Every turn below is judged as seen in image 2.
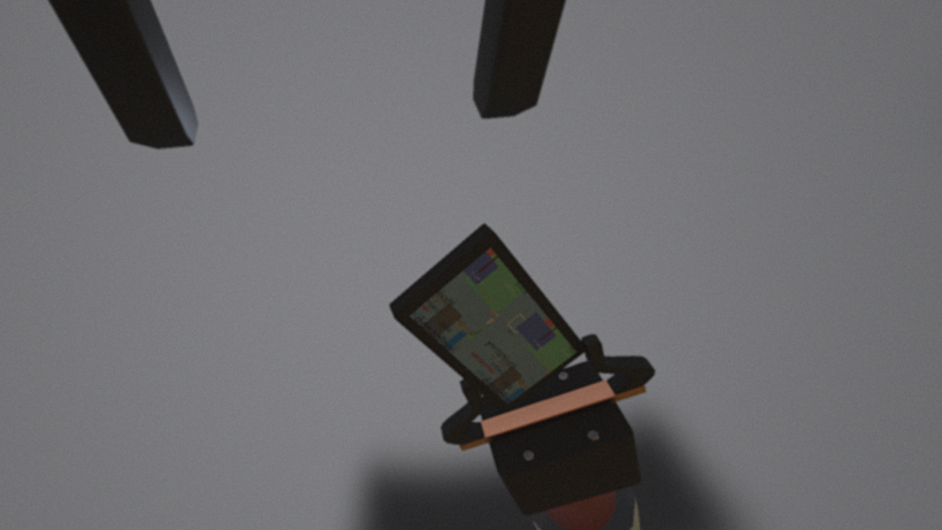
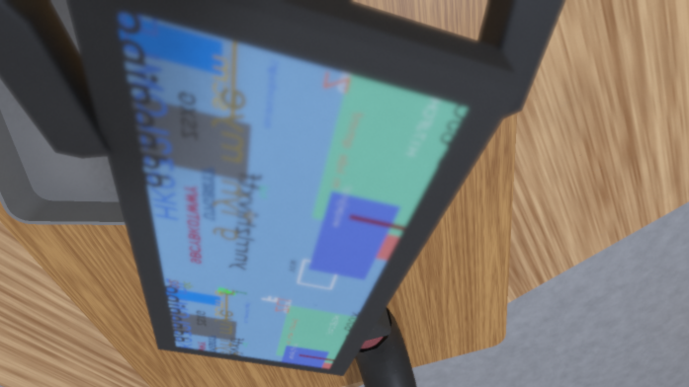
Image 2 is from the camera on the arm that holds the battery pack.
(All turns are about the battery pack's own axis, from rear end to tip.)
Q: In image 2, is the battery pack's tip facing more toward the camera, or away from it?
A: away
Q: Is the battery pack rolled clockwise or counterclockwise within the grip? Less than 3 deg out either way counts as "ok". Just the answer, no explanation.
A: clockwise
